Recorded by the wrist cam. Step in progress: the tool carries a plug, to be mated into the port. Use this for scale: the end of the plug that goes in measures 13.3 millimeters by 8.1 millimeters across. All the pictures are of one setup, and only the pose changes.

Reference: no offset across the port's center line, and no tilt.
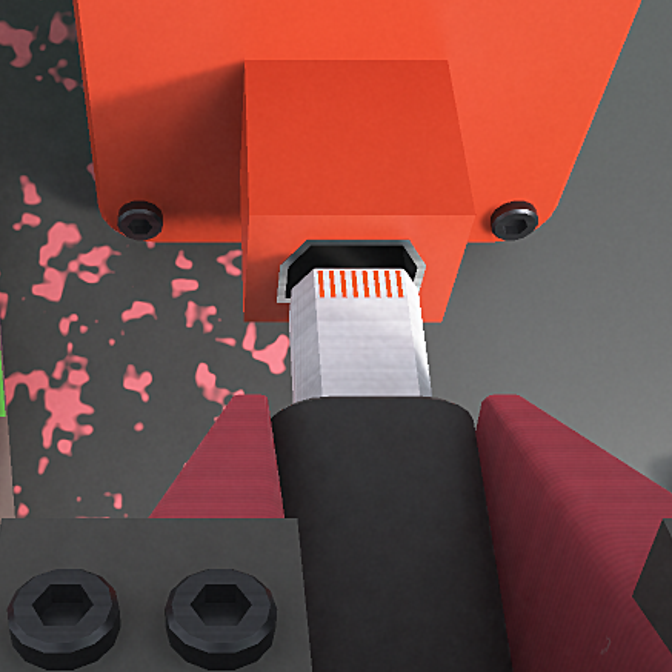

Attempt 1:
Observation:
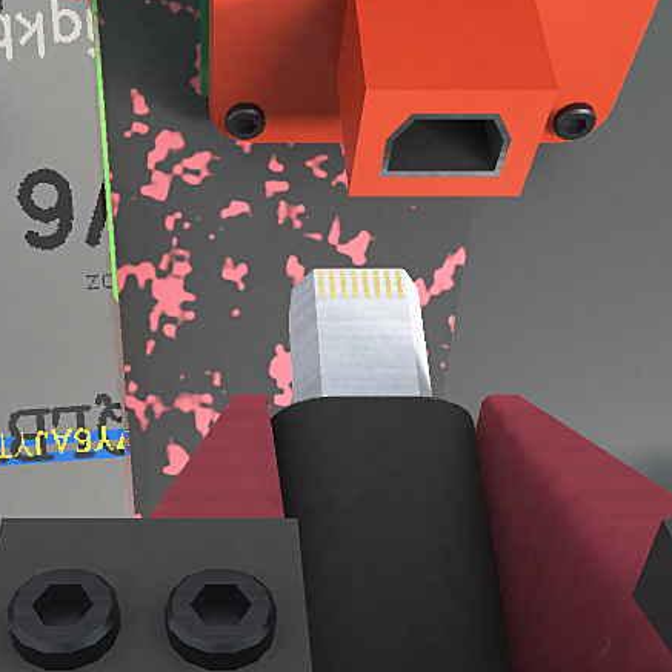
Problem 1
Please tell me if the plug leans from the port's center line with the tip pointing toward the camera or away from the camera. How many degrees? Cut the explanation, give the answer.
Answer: 0.0°
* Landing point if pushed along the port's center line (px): (336, 106)
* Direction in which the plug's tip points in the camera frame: [0.00, -0.86, 0.51]
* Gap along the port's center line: 28.5 mm

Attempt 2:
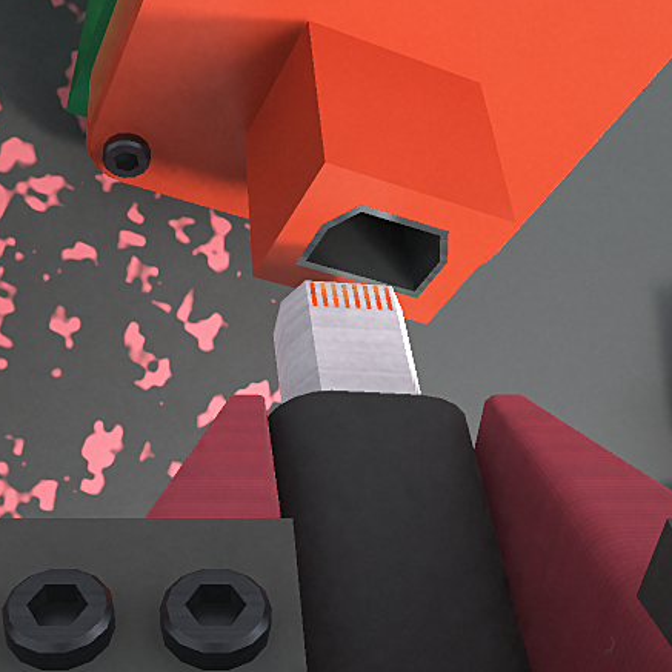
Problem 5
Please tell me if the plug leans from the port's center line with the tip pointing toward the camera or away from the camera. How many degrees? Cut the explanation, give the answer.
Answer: 4.4° away
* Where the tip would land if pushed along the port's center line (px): (335, 270)
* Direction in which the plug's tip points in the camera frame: [-0.04, -0.78, 0.62]
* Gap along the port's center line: 5.7 mm

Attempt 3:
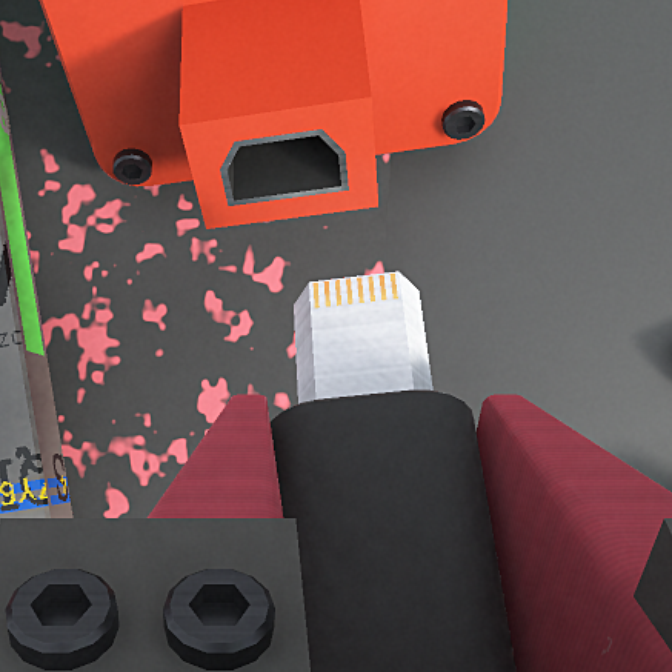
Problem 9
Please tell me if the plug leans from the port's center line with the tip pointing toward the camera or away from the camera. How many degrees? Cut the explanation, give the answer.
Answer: 2.3° away
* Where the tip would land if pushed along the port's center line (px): (340, 139)
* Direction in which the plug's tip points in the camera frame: [0.01, -0.82, 0.57]
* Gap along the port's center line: 25.5 mm

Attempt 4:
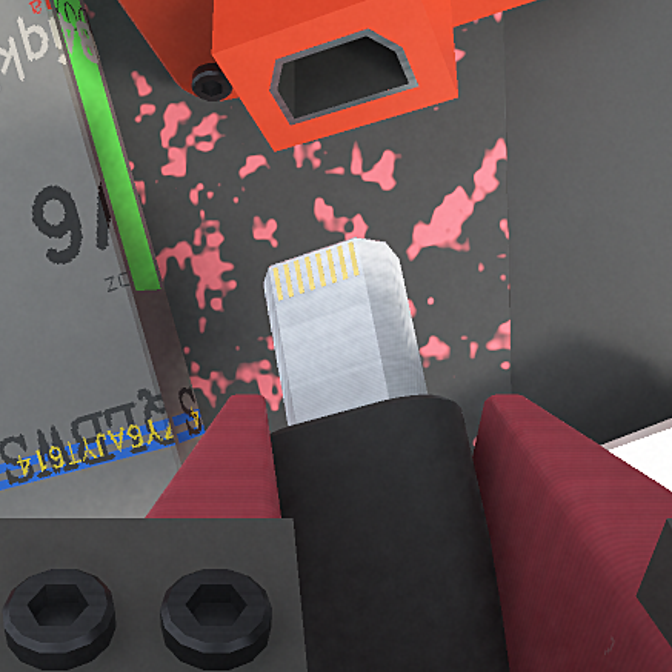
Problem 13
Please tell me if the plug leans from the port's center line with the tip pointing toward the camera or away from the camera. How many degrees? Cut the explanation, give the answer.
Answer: 10.2° toward
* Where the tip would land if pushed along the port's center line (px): (322, 75)
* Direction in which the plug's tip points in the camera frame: [-0.15, -0.96, 0.26]
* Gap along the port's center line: 25.0 mm

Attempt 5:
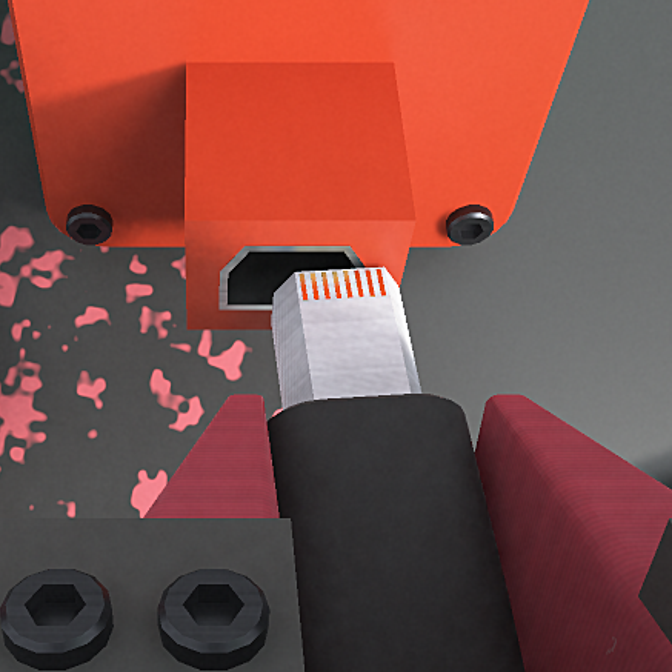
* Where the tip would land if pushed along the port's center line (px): (334, 288)
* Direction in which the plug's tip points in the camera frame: [-0.07, -0.85, 0.51]
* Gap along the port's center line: 0.6 mm

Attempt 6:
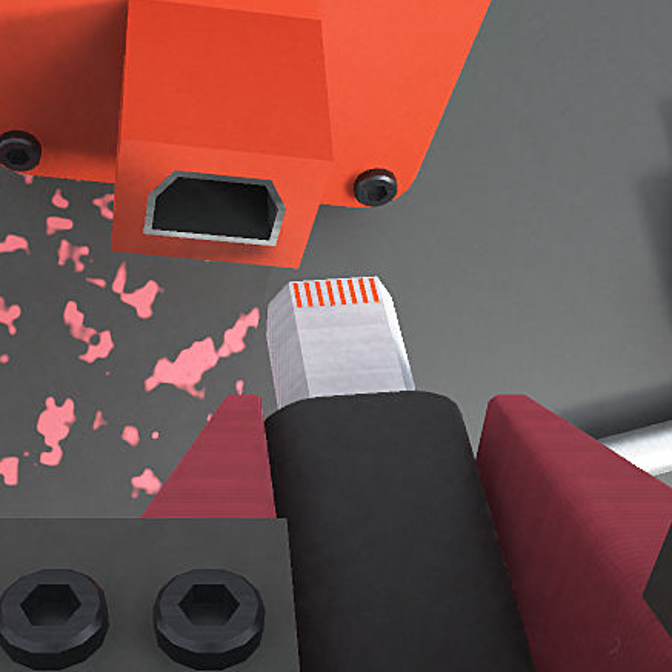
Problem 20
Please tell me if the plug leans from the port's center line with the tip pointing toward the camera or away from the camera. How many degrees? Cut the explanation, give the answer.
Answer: 4.9° away
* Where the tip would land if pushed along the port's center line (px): (321, 216)
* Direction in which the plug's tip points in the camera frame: [-0.08, -0.80, 0.59]
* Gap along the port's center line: 12.6 mm

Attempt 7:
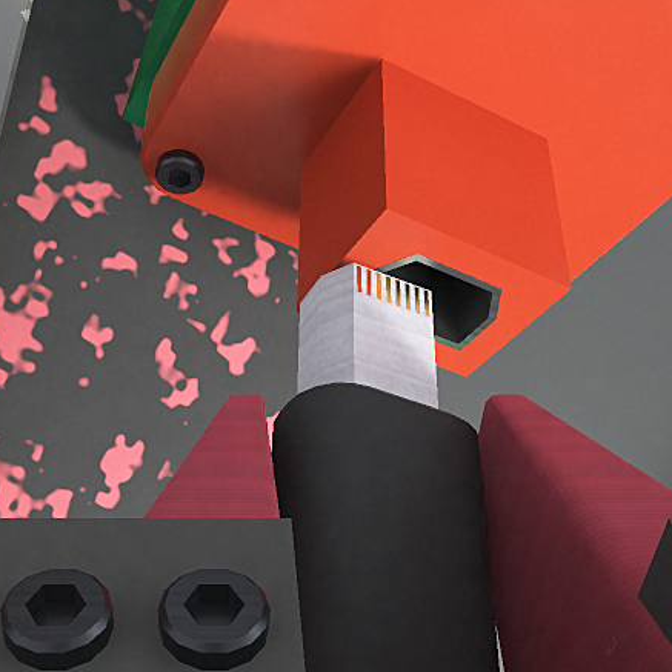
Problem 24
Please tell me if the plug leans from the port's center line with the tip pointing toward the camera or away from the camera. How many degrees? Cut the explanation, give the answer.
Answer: 0.0°
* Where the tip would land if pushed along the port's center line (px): (372, 297)
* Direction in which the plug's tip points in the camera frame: [0.07, -0.83, 0.55]
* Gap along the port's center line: 0.2 mm
